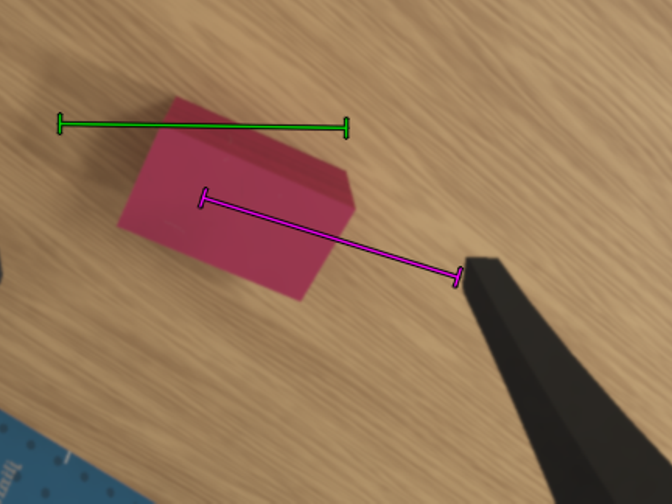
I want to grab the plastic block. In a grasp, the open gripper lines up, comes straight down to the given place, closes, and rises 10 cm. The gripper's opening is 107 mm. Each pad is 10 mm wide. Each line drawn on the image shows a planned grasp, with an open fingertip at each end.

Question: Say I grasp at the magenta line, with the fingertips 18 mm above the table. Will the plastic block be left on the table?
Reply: Yes.
